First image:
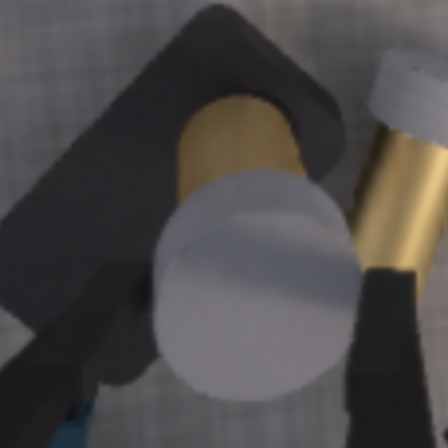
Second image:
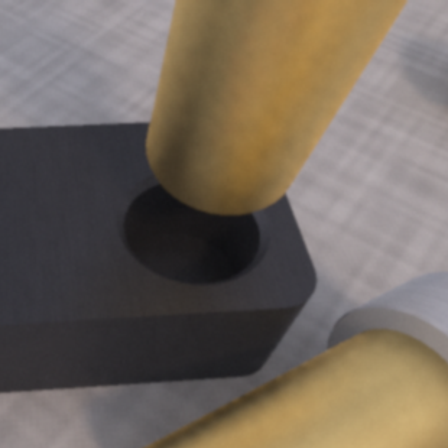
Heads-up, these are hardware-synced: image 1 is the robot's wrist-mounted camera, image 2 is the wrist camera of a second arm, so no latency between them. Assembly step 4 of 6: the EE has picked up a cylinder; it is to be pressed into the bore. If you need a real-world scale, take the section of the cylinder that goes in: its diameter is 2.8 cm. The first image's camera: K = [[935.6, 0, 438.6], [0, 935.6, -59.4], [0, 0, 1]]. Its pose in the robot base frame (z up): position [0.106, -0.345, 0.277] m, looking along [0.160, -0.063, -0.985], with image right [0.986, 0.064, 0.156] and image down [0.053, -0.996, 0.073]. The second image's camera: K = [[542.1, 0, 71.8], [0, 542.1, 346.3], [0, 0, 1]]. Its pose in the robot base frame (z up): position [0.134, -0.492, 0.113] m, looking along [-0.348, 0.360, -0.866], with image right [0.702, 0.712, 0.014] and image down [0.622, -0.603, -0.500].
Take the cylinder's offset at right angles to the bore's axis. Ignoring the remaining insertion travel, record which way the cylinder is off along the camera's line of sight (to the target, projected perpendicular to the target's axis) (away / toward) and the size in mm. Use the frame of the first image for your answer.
Toward, 4.2 mm

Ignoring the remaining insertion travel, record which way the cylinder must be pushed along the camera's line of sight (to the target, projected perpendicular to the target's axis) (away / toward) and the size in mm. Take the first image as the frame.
Away, 4.2 mm

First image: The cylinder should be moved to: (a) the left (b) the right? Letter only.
b

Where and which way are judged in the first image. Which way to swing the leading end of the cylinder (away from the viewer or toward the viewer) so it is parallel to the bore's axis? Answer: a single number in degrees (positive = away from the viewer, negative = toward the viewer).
5.9
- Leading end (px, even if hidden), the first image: (236, 146)
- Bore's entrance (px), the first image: (242, 147)
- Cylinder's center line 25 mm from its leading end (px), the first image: (243, 191)
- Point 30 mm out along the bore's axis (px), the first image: (235, 184)
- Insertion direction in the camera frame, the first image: [-0.16, -0.07, 0.99]
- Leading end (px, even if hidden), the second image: (219, 157)
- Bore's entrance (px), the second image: (193, 223)
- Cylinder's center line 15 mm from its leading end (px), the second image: (244, 95)
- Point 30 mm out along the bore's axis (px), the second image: (232, 91)
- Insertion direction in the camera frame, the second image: [-0.01, 0.50, 0.87]
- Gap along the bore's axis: 13.8 mm
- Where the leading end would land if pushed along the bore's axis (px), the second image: (202, 210)
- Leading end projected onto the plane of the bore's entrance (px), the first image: (239, 131)
